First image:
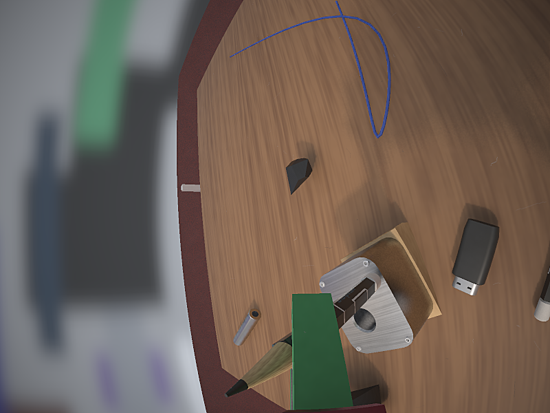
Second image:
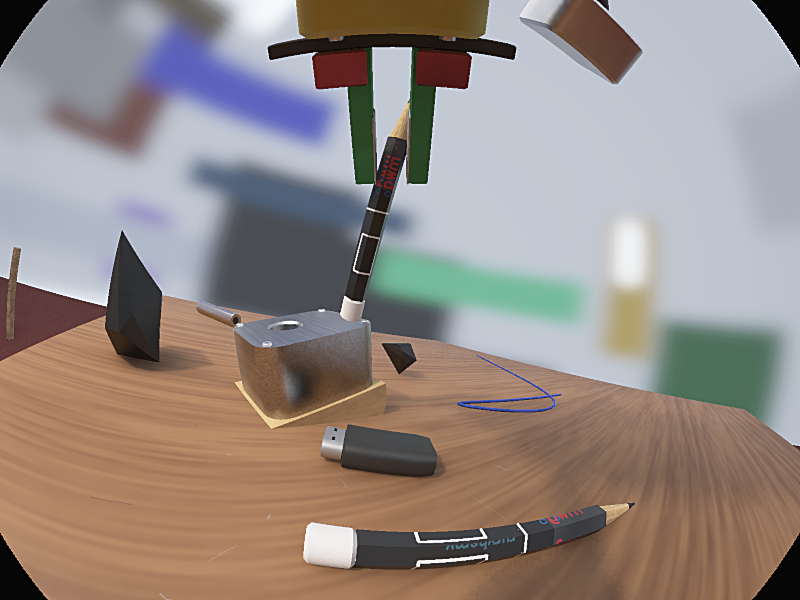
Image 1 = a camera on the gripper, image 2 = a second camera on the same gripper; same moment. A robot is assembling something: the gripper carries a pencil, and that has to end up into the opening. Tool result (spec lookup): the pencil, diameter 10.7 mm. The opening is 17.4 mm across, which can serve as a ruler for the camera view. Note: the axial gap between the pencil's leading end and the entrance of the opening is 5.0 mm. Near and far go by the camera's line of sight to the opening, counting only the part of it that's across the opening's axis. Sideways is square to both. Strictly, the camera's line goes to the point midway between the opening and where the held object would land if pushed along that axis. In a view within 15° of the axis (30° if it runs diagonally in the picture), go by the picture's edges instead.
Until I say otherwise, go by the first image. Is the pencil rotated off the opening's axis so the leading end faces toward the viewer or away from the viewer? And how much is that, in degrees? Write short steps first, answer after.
If it were straight, the pencil would be seen about 41° from end-on
It's seen about 22° from end-on
Its tail end leans 41 - 22 = 19° toward the viewer, so its leading end points away from the viewer
Final answer: 19° away
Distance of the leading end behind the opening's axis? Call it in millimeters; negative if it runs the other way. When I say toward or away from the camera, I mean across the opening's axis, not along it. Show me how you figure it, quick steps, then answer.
The first image: leading end at [372, 281], opening at [363, 320]
The second image: leading end at [350, 317], opening at [285, 325]
Let g be the gap along the axis, d the offset away from the first image's camera, and s the offset downward in the first image
s ≈ -14.0 mm
In the first image it looks -19.3 mm out along the axis: 0.75 g + 0.67 d + 0.03 s = -19.3
In the second image it looks 1.0 mm out along the axis: 0.97 g + 0.18 d - 0.16 s = 1.0
Solving: g = 5.0 mm, d = -33.8 mm
Final answer: -33.8
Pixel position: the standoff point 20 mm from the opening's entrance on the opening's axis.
[345, 337]
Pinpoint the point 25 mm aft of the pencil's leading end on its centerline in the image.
[358, 294]
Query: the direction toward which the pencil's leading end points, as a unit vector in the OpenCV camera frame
[0.60, -0.01, 0.80]
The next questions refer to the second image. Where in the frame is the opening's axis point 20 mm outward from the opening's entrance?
[282, 288]
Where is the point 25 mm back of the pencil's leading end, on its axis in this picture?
[361, 271]
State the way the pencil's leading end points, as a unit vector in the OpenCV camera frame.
[-0.28, 0.90, 0.33]
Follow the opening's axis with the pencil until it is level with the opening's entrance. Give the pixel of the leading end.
[350, 327]
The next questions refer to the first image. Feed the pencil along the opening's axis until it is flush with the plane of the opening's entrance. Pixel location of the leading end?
[377, 277]
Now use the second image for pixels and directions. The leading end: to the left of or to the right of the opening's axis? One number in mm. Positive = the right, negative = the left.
+34.6
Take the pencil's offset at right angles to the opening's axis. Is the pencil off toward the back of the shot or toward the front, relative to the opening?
Toward the front
